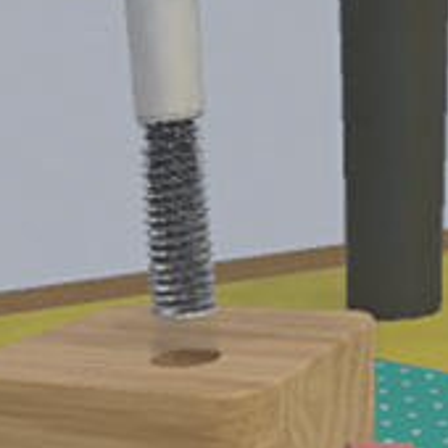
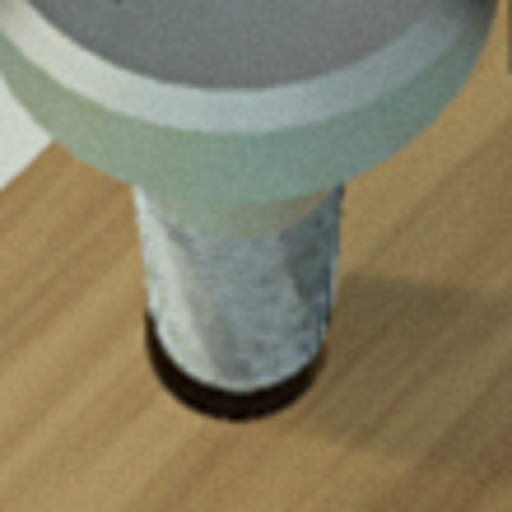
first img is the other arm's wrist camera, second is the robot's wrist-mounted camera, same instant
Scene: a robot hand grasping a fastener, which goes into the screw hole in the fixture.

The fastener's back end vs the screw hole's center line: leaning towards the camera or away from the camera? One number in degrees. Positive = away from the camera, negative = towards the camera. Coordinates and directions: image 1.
0
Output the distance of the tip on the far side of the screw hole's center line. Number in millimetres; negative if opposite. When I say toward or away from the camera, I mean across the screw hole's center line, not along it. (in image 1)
0.5
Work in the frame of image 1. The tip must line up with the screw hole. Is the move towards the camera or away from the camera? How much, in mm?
0.5 mm towards
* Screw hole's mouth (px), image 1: (185, 357)
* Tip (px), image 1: (184, 313)
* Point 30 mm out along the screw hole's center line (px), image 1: (176, 230)
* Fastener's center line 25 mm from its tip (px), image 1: (176, 204)
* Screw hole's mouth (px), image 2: (237, 330)
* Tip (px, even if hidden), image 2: (241, 304)
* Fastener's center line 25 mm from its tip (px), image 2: (239, 216)
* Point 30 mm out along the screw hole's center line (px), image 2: (235, 231)
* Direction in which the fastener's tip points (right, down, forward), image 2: [0.01, 0.34, 0.94]
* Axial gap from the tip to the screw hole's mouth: 10.6 mm
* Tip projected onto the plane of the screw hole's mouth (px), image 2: (241, 336)
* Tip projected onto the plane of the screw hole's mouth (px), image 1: (187, 357)
